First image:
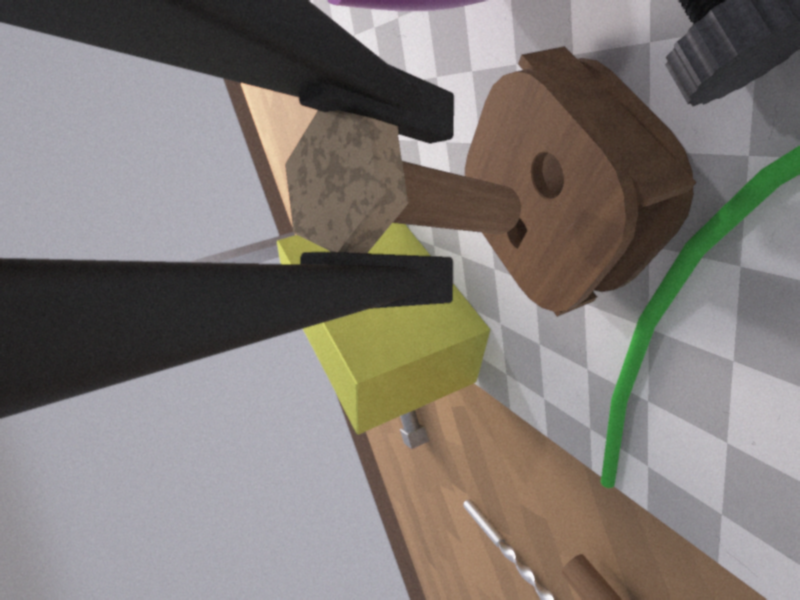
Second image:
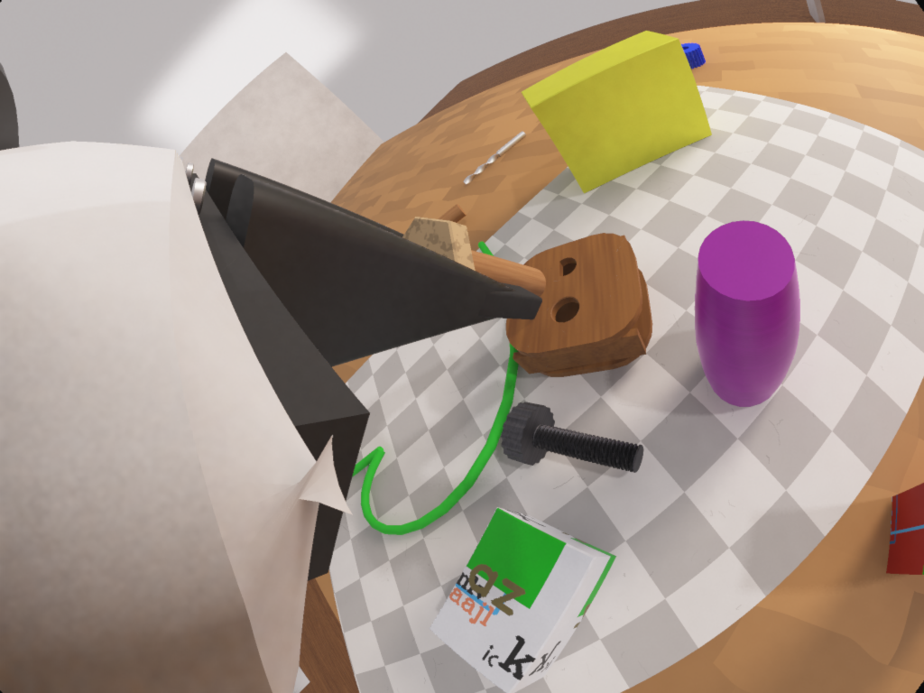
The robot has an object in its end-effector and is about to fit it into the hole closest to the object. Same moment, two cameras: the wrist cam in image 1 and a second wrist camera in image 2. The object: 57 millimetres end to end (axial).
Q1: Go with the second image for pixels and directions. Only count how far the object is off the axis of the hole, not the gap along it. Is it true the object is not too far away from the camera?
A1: No
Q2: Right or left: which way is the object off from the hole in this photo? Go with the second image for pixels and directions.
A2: It's off to the left.
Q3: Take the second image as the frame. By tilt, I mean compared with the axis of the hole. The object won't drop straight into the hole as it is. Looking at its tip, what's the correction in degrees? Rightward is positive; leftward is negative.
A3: -18°
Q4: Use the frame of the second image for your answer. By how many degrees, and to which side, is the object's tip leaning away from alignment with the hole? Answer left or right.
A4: 18 degrees, right
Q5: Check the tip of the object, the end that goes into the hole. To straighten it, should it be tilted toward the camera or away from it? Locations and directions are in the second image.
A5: Toward the camera
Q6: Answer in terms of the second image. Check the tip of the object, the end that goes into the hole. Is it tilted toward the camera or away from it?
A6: Away from it
